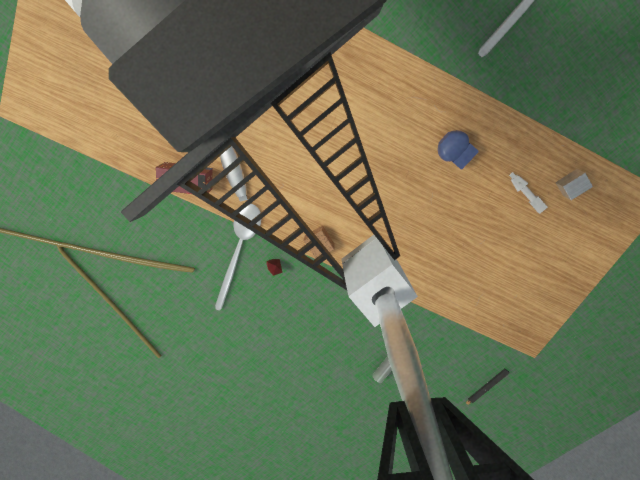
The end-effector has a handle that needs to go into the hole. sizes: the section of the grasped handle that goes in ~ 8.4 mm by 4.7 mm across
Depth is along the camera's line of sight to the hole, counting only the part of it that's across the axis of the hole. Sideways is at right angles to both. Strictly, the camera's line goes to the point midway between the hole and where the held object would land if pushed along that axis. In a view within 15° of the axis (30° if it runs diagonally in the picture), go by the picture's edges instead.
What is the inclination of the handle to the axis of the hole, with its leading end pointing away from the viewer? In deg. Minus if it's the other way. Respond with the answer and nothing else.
5
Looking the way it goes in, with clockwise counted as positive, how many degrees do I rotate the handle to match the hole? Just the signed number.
-12
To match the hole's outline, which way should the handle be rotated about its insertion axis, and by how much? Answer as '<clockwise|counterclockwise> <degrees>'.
counterclockwise 12
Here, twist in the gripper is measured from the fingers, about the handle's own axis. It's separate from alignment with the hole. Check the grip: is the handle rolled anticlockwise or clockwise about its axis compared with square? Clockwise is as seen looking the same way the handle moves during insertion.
anticlockwise
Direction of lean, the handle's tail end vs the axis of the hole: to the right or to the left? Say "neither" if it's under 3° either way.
neither
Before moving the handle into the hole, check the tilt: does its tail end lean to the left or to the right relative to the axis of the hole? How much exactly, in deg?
1° left
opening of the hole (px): (383, 296)
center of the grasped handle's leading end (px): (384, 297)
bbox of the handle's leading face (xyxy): [378, 293, 391, 302]
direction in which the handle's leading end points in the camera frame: [0.03, -0.23, 0.97]
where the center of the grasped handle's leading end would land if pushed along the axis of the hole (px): (384, 295)
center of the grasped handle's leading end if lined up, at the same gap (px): (384, 298)
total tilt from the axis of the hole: 6°
